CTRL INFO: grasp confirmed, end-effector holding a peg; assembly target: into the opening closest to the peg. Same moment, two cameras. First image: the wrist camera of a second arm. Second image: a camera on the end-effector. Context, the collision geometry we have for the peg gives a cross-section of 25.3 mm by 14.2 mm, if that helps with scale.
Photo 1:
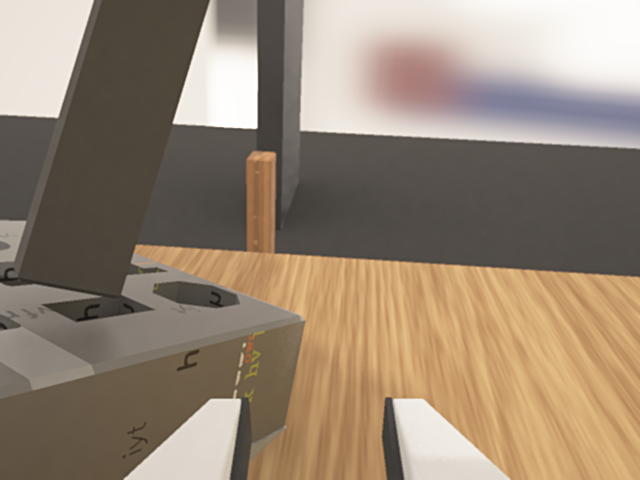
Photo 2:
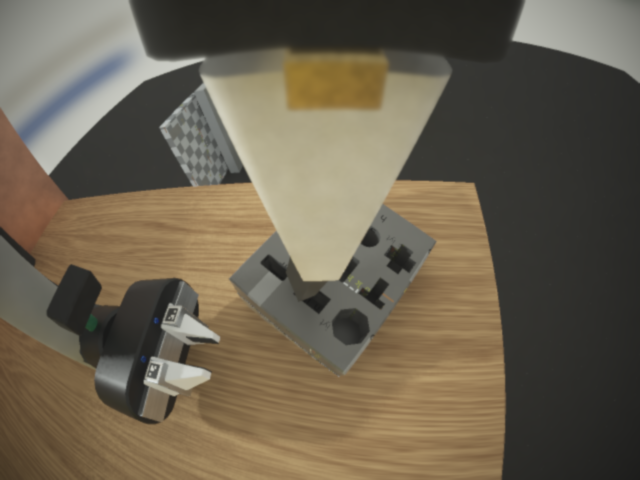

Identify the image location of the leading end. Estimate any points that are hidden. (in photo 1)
(65, 285)
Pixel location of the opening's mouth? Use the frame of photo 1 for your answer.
(100, 307)
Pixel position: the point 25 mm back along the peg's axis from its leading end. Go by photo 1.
(93, 195)
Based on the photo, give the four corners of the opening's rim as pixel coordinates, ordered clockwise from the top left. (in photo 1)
(40, 304), (120, 294), (156, 309), (76, 322)
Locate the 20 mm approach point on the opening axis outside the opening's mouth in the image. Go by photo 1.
(111, 239)
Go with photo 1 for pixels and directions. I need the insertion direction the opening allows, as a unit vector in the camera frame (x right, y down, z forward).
[-0.20, 0.97, 0.13]
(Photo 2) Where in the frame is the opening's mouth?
(311, 296)
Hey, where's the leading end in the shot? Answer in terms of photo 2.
(300, 284)
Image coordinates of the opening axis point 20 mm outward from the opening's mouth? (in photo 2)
(312, 289)
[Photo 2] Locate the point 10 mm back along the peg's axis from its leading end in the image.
(301, 281)
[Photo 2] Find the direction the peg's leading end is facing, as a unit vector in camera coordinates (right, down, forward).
[-0.17, 0.35, 0.92]
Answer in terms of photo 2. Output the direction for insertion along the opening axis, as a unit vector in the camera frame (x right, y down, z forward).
[-0.06, 0.46, 0.89]
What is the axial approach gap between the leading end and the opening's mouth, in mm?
7.5
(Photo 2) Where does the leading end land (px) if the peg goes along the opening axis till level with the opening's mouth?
(300, 287)
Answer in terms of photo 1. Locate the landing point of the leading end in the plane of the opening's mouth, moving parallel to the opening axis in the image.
(61, 312)
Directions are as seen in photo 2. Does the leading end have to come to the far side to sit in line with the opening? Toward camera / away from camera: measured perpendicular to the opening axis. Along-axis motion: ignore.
no
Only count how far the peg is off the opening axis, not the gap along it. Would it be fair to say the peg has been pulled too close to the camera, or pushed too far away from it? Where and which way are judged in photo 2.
pushed
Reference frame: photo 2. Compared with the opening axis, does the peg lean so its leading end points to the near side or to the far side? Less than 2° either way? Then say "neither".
far side
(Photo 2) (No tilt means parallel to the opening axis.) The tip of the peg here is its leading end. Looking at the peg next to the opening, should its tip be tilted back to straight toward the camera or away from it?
Its tip should be tilted back toward the camera.
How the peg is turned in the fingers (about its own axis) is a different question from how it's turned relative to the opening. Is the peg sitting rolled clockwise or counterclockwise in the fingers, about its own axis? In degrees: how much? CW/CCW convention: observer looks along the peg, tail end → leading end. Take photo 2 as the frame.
24.2° counterclockwise
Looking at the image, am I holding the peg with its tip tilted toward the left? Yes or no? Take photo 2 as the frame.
Yes
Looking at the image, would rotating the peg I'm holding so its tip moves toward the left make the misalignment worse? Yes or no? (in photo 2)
Yes
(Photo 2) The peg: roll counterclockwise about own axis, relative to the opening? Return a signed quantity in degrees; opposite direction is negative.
-26.6
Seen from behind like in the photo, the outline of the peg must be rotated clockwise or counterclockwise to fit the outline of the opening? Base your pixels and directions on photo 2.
counterclockwise
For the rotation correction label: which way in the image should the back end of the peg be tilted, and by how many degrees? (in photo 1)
Left, 7.8°
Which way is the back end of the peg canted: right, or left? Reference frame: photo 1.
It's canted right.
